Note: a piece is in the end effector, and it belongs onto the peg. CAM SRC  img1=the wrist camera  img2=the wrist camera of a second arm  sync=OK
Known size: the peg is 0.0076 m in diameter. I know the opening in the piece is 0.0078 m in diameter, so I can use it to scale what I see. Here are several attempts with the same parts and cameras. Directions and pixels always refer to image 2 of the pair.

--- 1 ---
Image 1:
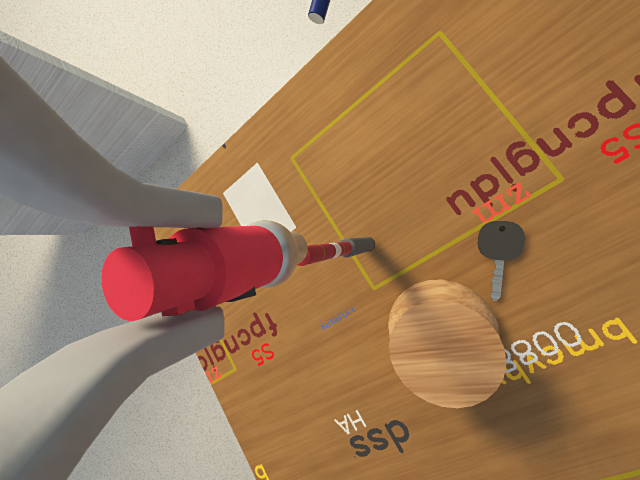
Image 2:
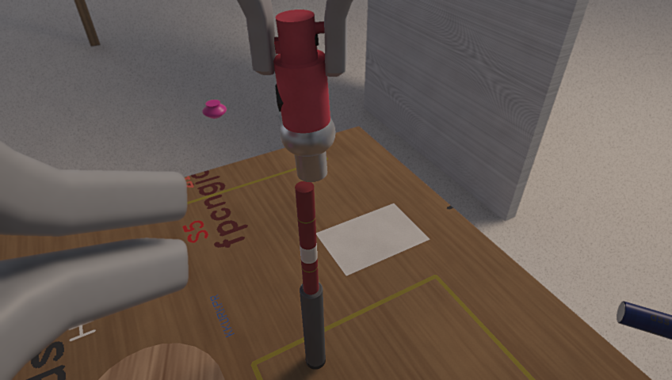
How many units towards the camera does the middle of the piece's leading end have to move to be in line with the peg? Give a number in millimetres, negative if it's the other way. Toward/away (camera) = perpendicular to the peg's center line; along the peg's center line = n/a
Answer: 0
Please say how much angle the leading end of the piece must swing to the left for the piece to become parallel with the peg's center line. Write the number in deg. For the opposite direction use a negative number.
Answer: 3
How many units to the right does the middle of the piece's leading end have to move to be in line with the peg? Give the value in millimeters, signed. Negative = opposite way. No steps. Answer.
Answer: -3
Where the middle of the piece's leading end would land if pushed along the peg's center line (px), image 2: [313, 186]
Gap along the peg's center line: 7 mm

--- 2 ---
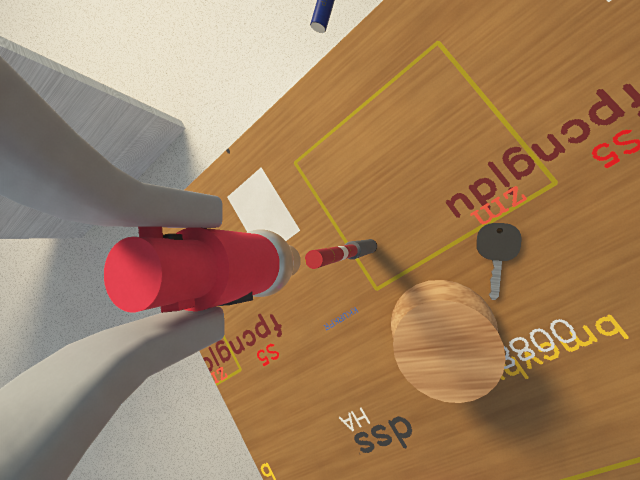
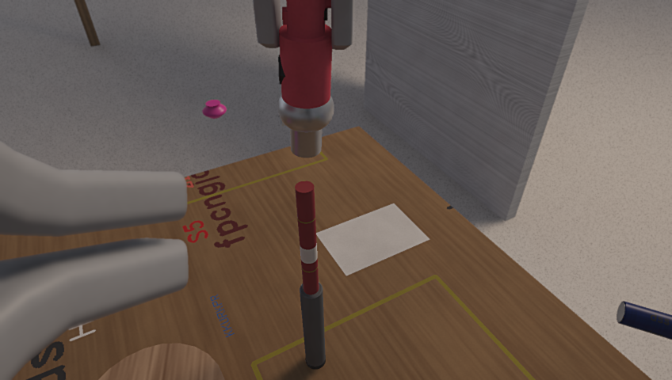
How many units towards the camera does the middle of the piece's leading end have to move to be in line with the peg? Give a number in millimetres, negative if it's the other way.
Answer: 5
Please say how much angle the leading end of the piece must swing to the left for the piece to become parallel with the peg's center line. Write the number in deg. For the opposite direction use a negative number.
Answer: -3
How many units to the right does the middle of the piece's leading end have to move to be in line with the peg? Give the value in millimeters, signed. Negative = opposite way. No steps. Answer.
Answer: -2
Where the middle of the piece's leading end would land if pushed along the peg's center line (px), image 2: [307, 179]
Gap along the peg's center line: 15 mm

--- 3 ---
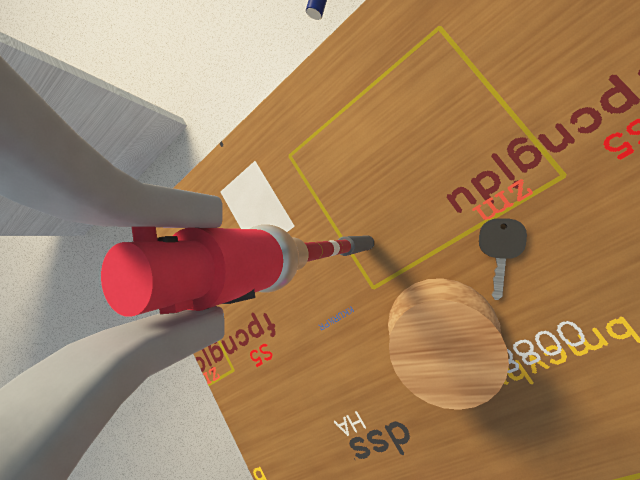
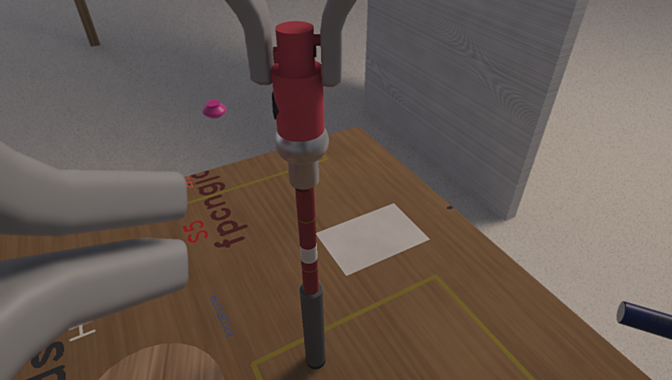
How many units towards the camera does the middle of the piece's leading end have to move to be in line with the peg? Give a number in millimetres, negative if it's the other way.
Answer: 0
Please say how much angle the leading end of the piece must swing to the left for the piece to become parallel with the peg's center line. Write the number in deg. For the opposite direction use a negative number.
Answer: 0
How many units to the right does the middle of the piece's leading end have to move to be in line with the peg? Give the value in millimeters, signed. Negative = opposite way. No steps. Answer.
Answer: 0
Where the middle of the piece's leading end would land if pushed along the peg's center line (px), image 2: [304, 186]
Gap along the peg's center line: 3 mm

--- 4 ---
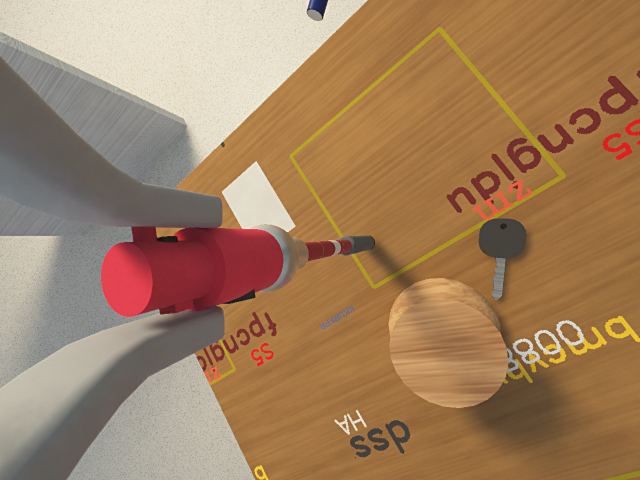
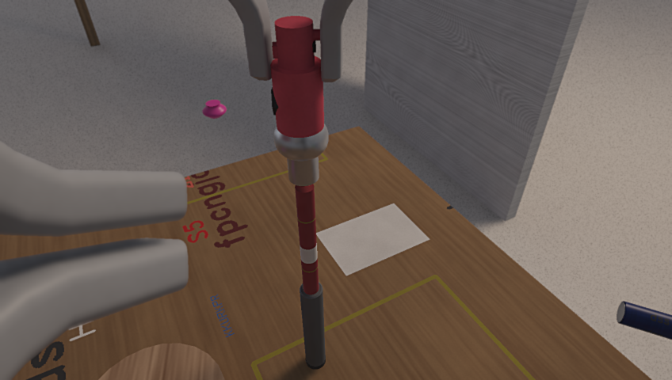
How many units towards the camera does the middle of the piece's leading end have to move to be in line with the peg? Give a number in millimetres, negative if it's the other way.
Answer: 0
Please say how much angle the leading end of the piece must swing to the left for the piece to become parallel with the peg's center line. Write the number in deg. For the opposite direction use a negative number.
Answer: 0
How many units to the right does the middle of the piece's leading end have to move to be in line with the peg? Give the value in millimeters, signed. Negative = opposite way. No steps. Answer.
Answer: 0
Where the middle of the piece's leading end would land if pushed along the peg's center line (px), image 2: [304, 186]
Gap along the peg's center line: 5 mm

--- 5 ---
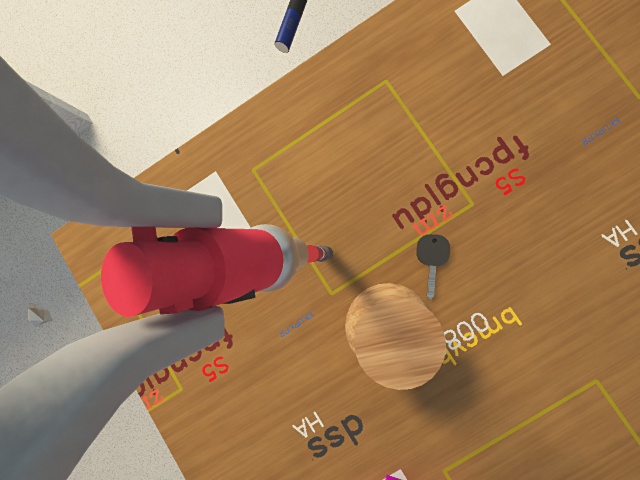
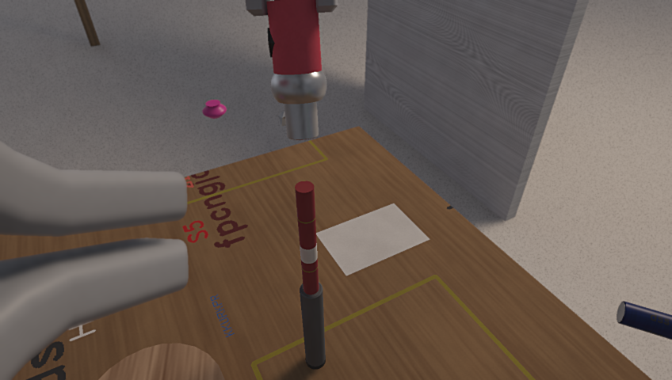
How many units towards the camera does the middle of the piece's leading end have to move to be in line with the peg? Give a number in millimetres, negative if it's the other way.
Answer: 3
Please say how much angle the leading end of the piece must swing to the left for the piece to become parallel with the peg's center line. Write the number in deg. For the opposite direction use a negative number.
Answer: 1
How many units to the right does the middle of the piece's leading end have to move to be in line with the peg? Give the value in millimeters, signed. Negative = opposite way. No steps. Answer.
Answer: -1
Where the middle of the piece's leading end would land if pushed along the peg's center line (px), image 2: [305, 181]
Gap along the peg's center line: 22 mm
